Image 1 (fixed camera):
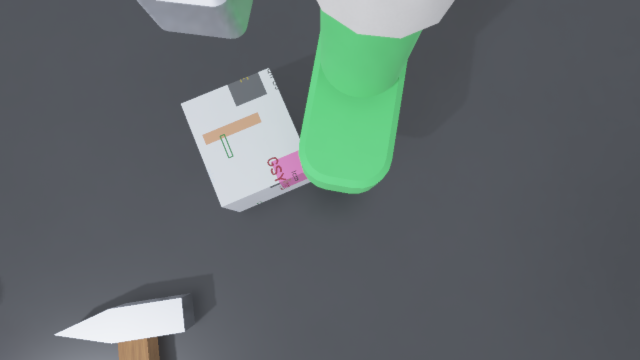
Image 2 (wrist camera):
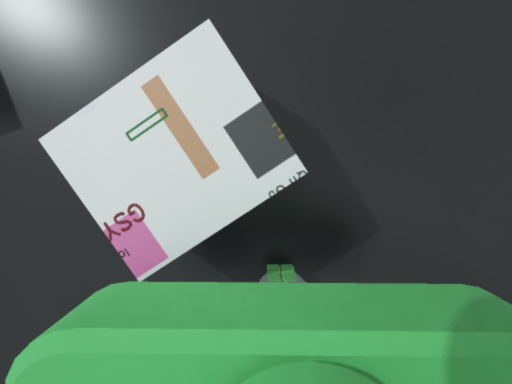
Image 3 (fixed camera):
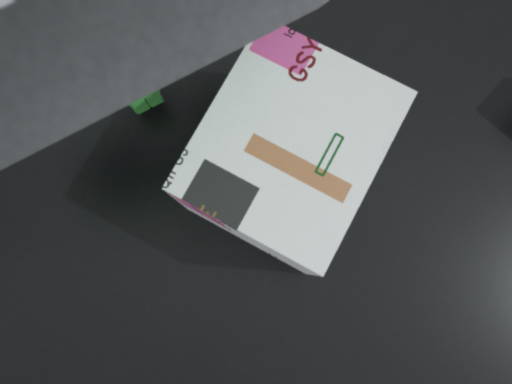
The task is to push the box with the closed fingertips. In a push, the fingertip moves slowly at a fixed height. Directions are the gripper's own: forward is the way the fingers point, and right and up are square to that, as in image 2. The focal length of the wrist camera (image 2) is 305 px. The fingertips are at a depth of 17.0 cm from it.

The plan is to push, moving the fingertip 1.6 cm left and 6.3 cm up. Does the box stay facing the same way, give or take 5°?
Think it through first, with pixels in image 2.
The push goes from (279, 278) to (250, 165).
In image 2, it goes mostly up.
The center of mass is at (190, 157). Projected to the push's height, it's at (200, 158).
The push's line passes right of the center of mass.
Pushing up, right of the center of mass, turns it counterclockwise.
Answer: No.

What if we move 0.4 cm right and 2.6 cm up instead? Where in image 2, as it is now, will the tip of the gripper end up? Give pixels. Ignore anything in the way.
(287, 233)

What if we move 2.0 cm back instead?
(281, 293)
